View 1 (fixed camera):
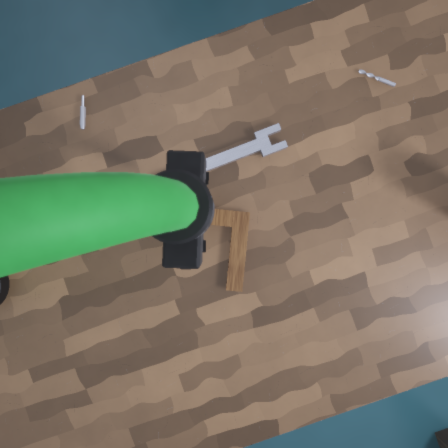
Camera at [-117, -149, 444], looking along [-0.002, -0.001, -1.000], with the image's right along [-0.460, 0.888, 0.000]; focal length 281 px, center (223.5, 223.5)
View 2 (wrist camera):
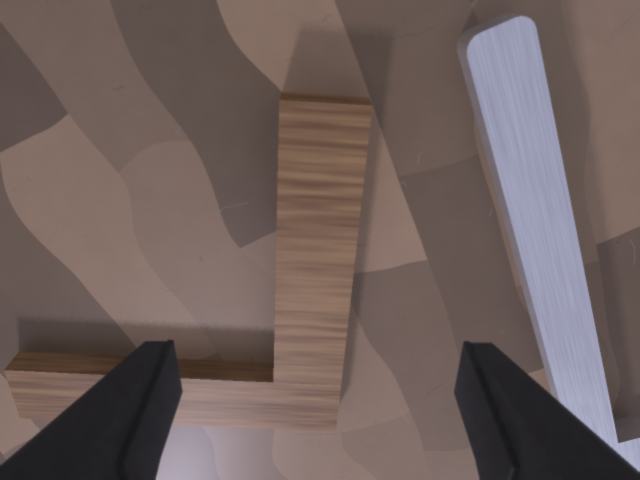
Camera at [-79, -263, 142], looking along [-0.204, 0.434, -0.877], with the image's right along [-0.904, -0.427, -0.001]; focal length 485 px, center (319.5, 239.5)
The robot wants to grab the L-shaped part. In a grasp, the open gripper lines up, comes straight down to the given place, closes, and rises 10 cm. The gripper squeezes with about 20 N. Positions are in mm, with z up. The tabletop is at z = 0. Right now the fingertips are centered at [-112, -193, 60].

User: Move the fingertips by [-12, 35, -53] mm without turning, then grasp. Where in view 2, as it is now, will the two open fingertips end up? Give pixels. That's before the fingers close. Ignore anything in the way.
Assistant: [219, 338] and [395, 338]

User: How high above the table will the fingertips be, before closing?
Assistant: 7 mm

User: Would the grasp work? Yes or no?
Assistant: Yes
